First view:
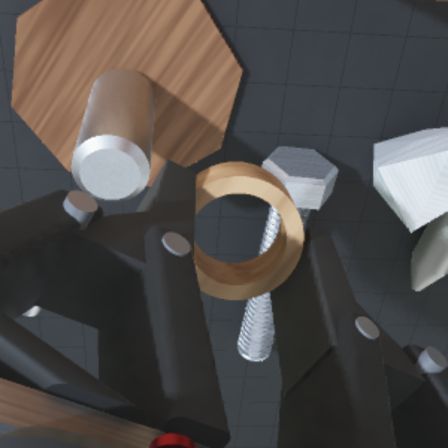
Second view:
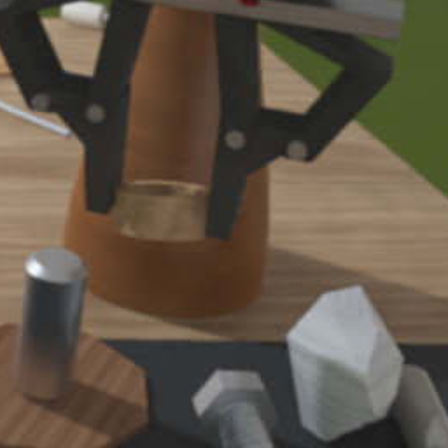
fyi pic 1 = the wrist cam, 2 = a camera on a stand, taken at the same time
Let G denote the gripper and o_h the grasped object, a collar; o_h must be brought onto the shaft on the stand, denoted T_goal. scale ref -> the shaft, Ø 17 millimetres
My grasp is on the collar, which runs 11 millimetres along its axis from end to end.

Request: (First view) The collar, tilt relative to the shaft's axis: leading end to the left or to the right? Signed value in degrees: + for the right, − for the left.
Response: 1.5

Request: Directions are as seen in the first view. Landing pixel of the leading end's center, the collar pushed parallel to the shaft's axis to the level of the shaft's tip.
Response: (231, 192)

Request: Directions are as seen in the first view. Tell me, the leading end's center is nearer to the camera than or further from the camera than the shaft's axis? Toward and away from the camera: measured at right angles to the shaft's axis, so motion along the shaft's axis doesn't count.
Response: further

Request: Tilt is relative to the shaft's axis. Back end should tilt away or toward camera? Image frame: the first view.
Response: away

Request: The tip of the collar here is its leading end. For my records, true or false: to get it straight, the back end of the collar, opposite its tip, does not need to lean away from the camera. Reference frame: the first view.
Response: False

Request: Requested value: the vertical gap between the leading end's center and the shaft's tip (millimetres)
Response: 11.1

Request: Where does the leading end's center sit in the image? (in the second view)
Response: (162, 231)

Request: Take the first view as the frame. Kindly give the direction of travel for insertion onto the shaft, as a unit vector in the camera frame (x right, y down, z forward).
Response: [-0.05, -0.60, 0.80]

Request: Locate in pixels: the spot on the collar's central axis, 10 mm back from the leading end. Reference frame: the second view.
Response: (163, 193)

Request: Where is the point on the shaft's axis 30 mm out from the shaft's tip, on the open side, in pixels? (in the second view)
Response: (69, 157)

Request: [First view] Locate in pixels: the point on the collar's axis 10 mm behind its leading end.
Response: (237, 238)

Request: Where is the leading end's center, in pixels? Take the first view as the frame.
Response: (234, 221)

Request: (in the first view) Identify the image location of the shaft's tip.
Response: (109, 174)

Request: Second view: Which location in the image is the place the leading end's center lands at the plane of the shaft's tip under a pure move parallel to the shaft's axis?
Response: (156, 268)

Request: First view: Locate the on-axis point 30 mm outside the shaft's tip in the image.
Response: (94, 262)

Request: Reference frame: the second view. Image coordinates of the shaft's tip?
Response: (57, 259)

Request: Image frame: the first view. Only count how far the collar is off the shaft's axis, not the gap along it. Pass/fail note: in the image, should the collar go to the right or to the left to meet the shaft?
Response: To the left

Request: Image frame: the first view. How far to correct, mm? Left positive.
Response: 26.7 mm
